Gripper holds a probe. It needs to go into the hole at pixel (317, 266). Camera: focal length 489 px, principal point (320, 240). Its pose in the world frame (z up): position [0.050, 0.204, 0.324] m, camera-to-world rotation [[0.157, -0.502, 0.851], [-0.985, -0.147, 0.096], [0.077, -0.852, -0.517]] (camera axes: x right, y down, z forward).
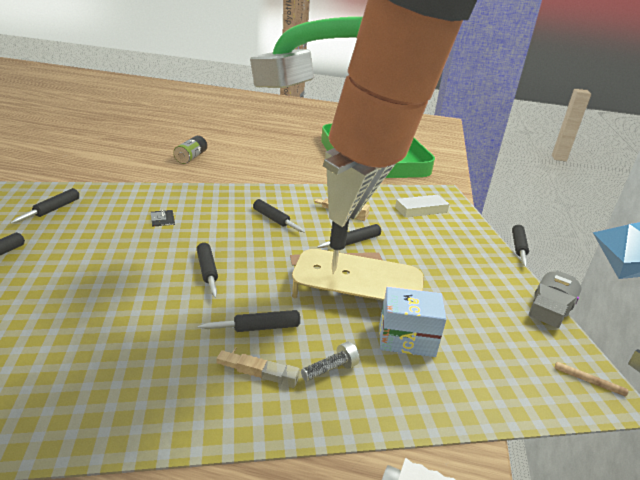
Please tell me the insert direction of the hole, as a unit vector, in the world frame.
[0.00, 0.00, -1.00]

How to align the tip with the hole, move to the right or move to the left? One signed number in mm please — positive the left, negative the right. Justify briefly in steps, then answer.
Tip at (333, 274), hole at (317, 266)
Gap along the axis ≈ 1.7 mm
Pushed straight in, it lands at (332, 275)
Its miss has a component of 16.6 px to the right
Scale that way ≈ 1.09 px/mm
Offset = 16.6 / 1.09 = 15.2 mm
Answer: 15.2

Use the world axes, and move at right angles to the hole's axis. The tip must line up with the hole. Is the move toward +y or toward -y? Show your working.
Move to the right ≈ -15.3 mm, along [0.09, -1.00, 0.00]
Move away from the viewer ≈ 11.7 mm, along [1.00, 0.09, 0.00]
y: -15.3 × -1.0 + 11.7 × 0.09 = 16.4 mm
Answer: +y

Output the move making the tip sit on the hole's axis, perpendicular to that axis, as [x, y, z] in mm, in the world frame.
[10.3, 16.3, 0.0]

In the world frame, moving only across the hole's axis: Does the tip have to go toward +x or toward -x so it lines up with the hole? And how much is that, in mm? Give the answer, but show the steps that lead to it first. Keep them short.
Move to the right ≈ -15.3 mm, along [0.09, -1.00, 0.00]
Move away from the viewer ≈ 11.7 mm, along [1.00, 0.09, 0.00]
x: -15.3 × 0.09 + 11.7 × 1.0 = 10.3 mm
Answer: +x, 10.3 mm

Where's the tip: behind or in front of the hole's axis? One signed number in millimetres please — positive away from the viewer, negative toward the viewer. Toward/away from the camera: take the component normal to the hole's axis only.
-11.7

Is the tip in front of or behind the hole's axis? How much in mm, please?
in front, 11.7 mm

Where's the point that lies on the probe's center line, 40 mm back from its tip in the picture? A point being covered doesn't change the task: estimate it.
(338, 236)

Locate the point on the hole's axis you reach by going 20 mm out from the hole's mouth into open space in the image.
(318, 248)

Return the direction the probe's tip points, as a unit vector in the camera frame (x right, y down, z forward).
[-0.10, 0.84, 0.53]

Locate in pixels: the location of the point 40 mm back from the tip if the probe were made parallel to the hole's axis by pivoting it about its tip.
(337, 236)

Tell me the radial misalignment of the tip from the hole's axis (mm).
19.3 mm
